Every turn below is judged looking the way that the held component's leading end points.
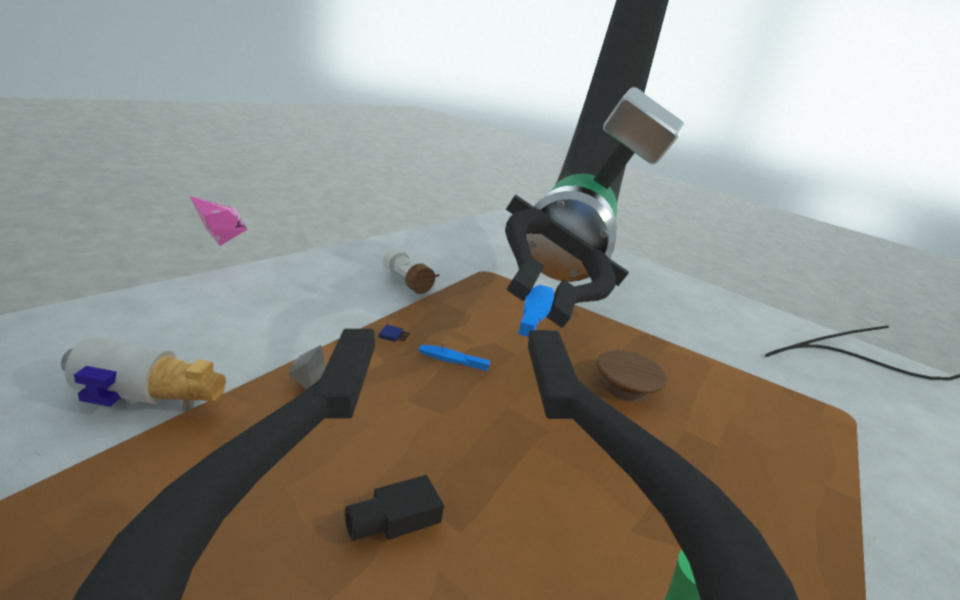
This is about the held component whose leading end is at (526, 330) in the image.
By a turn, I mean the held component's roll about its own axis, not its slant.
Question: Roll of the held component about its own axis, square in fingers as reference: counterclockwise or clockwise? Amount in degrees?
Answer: clockwise, 21.6 degrees

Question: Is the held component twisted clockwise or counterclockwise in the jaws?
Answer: clockwise
